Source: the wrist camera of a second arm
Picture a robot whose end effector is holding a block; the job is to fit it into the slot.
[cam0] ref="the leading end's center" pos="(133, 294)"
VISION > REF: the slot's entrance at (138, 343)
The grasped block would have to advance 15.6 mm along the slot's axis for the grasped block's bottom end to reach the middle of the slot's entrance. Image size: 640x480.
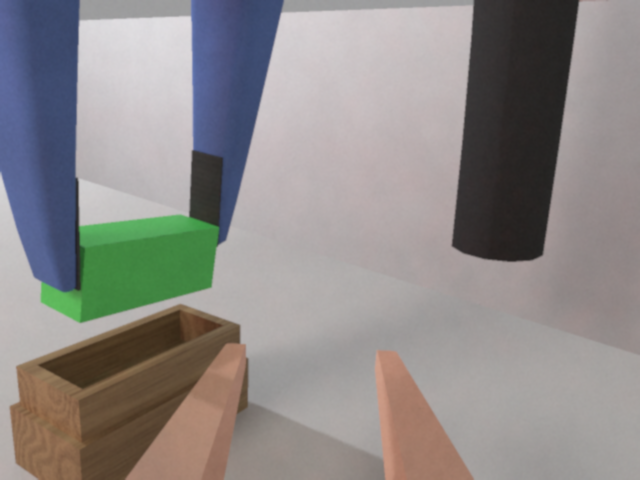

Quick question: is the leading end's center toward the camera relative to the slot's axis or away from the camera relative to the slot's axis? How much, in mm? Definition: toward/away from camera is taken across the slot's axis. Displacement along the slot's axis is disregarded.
Away, 1 mm
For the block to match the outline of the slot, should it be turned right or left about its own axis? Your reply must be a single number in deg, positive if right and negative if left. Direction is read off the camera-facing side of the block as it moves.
-1.3
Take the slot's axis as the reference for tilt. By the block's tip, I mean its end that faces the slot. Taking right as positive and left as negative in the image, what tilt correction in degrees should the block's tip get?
6.9°
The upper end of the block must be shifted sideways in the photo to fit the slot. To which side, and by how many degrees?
Left, 6.9°
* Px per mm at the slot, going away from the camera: 1.4
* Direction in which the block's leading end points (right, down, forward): [-0.16, 0.96, 0.24]
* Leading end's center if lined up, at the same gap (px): (136, 295)
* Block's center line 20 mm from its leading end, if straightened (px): (130, 230)
